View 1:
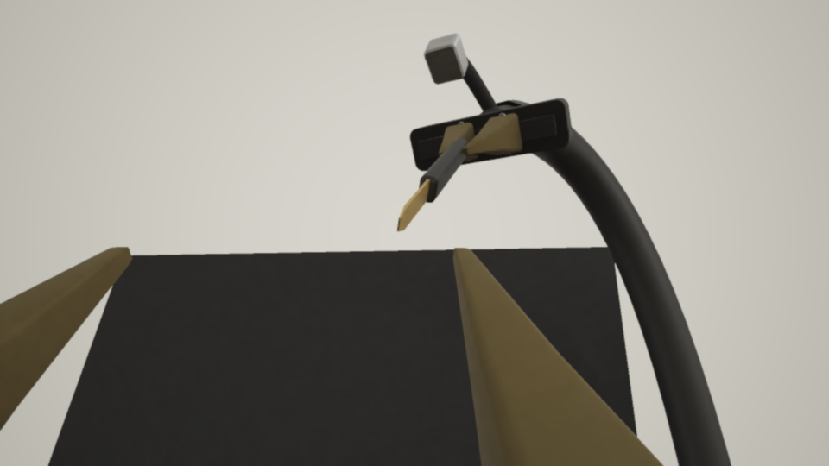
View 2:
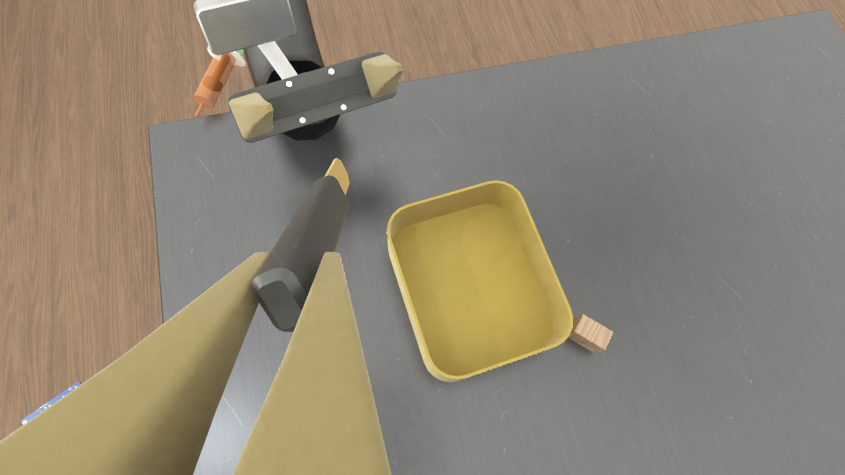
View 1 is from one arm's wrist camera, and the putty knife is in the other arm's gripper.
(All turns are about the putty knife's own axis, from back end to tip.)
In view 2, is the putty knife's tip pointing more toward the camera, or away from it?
away
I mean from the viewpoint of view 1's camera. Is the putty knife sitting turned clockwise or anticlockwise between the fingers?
clockwise
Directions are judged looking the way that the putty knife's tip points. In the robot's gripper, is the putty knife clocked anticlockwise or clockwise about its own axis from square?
anticlockwise
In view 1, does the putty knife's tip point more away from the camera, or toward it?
toward
